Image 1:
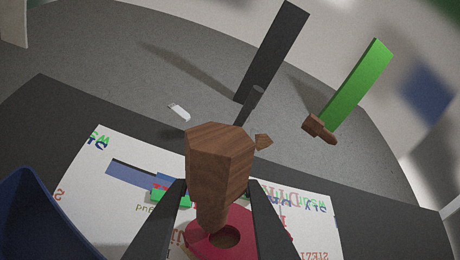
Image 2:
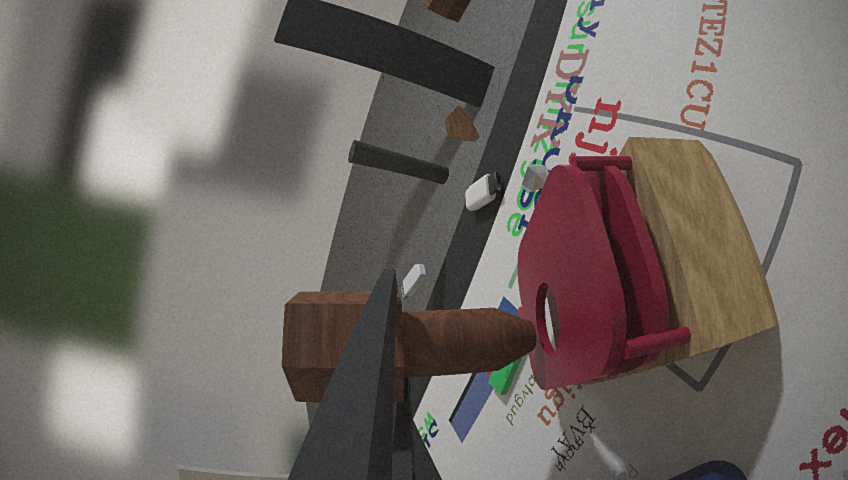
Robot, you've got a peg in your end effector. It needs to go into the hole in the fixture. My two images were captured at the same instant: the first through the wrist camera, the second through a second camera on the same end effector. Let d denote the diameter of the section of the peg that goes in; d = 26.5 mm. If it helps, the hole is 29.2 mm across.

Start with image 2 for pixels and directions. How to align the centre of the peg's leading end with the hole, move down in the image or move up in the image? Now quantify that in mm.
6 mm up
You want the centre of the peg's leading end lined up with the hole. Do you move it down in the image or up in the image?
up
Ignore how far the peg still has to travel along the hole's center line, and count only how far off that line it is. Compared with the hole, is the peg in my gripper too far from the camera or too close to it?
It's too far from the camera.
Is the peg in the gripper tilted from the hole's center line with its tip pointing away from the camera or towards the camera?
away
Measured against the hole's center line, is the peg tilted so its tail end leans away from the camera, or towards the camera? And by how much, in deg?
8° towards
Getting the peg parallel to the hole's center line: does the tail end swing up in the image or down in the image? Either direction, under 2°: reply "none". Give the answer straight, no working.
none
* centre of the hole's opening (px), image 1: (224, 236)
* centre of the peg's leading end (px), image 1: (210, 227)
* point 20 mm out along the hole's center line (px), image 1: (224, 222)
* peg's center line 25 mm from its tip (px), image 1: (212, 211)
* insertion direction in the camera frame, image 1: [-0.01, 0.94, 0.35]
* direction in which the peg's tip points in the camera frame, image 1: [-0.11, 0.89, 0.44]
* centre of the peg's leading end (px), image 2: (530, 335)
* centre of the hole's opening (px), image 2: (546, 319)
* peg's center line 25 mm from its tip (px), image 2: (473, 340)
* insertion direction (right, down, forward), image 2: [1.00, -0.07, -0.01]
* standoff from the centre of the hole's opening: 4 mm
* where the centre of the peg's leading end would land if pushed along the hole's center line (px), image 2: (539, 334)
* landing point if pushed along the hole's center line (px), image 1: (211, 230)
